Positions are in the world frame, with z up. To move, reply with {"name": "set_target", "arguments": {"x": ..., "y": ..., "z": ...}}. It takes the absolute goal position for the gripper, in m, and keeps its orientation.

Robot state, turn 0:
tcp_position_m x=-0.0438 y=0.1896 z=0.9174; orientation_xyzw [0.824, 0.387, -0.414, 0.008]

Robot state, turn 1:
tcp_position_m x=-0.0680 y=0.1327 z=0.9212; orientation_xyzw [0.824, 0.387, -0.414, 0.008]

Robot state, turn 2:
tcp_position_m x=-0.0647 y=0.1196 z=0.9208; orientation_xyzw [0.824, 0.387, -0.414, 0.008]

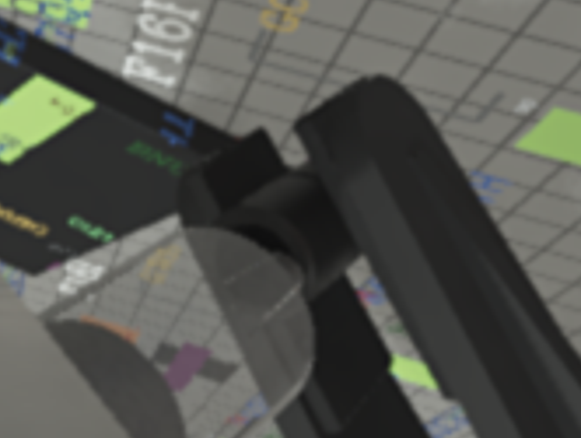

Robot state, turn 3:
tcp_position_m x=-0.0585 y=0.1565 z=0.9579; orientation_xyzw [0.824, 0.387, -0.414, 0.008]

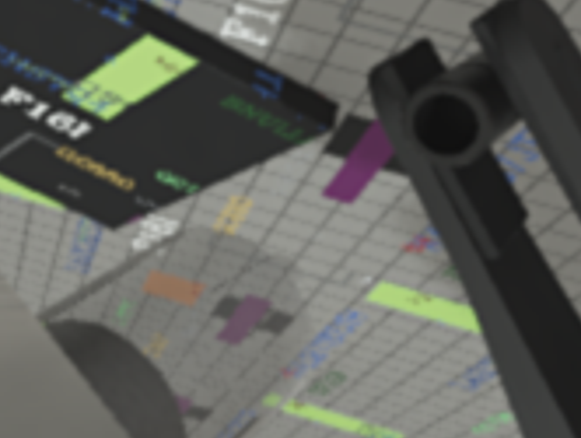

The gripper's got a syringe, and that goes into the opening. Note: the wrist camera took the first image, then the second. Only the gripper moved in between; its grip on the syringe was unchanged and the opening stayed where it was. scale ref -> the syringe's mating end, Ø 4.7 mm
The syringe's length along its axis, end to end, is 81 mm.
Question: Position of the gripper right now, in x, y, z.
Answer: x=-0.0585 y=0.1565 z=0.9579
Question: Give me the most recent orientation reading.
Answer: [0.824, 0.387, -0.414, 0.008]
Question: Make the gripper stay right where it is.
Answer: {"name": "set_target", "arguments": {"x": -0.0585, "y": 0.1565, "z": 0.9579}}
